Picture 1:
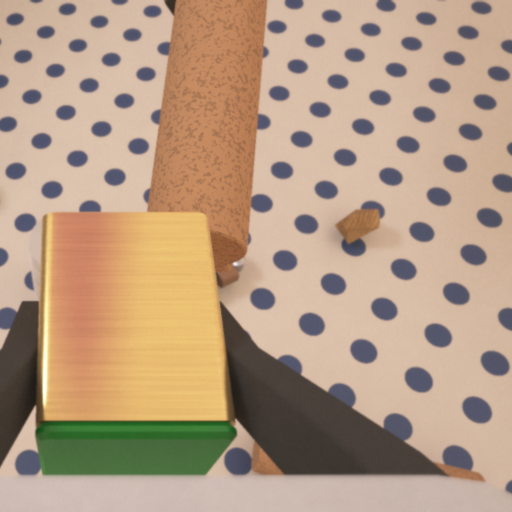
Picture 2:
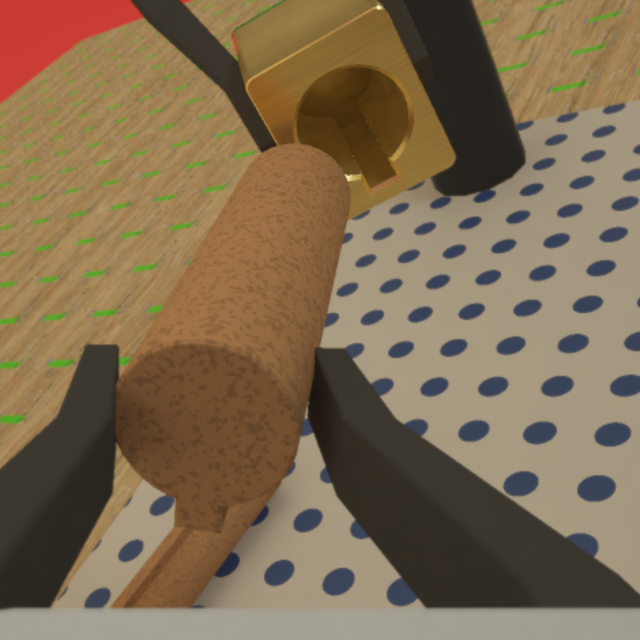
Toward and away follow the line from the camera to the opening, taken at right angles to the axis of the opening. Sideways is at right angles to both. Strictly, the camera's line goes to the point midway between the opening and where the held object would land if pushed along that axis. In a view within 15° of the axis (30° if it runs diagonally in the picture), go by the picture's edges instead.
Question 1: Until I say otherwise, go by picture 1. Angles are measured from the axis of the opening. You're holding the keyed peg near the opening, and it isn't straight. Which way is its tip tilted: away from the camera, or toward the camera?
away
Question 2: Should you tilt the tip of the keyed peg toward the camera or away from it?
toward
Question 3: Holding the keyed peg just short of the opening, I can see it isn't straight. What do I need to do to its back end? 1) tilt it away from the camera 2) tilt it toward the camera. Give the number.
1
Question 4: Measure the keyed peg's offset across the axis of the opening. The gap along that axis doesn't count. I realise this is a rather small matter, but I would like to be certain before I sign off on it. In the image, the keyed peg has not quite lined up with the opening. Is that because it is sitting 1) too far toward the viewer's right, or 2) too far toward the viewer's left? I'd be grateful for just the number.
1
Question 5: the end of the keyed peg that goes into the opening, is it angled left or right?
left
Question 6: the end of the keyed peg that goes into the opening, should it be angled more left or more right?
right
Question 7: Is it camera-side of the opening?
No.
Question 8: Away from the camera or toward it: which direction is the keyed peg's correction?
Toward the camera.
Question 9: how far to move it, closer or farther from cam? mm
closer, 8.9 mm
